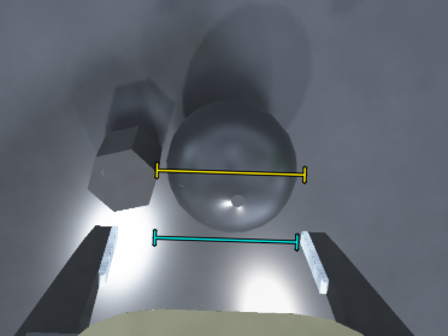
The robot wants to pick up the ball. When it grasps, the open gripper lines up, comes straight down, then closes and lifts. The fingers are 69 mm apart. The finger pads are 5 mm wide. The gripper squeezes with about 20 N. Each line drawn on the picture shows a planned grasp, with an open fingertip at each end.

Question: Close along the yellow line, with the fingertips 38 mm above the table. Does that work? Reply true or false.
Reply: true
